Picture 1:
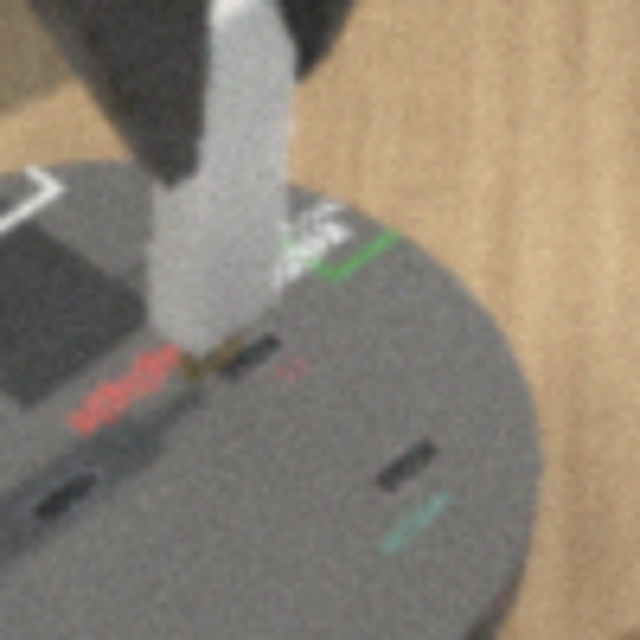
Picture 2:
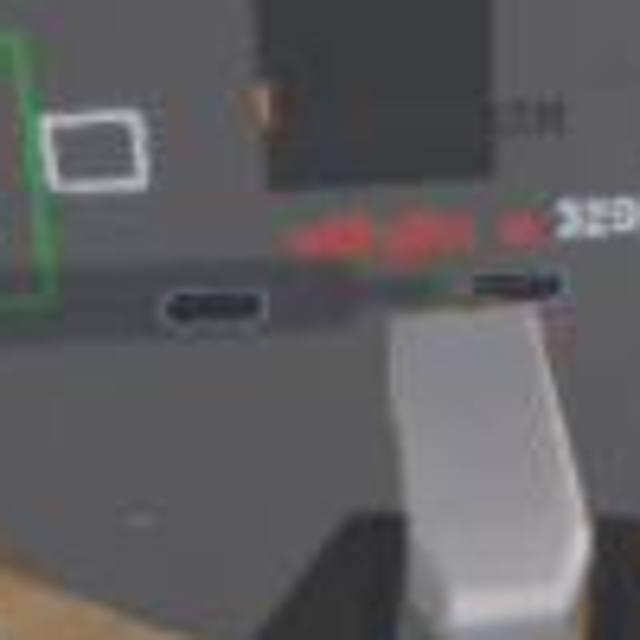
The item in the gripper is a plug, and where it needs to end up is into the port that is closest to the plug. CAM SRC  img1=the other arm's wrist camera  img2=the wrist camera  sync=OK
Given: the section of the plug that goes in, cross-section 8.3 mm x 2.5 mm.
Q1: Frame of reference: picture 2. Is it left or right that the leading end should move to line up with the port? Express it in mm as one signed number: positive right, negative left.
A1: 5.8
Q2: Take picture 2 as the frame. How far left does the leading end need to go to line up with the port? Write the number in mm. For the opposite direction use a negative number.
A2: -5.8
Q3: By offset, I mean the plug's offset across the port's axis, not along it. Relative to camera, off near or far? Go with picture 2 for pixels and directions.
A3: Near
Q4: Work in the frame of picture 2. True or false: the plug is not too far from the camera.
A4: True
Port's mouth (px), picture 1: [251, 357]
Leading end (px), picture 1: [211, 361]
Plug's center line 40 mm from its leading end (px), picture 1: [226, 59]
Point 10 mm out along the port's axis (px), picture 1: [255, 289]
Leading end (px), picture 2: [455, 307]
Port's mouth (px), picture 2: [516, 287]
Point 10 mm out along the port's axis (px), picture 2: [529, 339]
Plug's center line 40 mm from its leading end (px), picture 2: [501, 569]
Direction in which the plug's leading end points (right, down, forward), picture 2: [-0.14, -0.41, 0.90]
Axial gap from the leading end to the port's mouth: 3.5 mm
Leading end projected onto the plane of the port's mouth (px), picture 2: [452, 289]
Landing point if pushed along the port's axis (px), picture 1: [210, 385]
